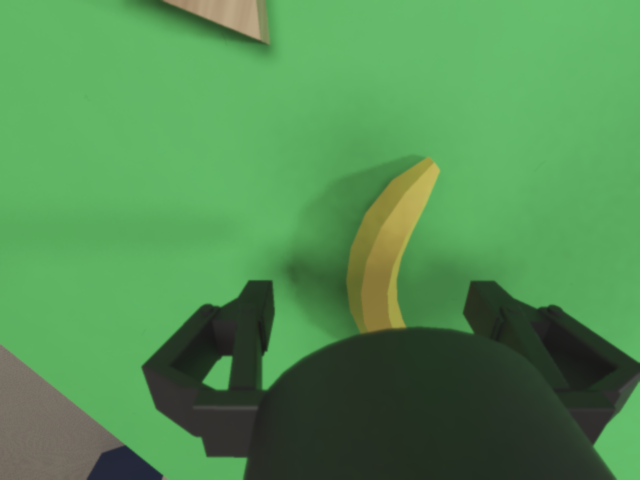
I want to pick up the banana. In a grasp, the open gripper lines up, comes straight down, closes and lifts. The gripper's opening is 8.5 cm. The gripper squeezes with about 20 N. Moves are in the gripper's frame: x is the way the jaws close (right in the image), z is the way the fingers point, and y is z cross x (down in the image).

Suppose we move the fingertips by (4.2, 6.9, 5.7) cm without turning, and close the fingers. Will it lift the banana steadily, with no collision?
No.

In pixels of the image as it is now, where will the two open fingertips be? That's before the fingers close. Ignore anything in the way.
(352, 328) and (476, 328)
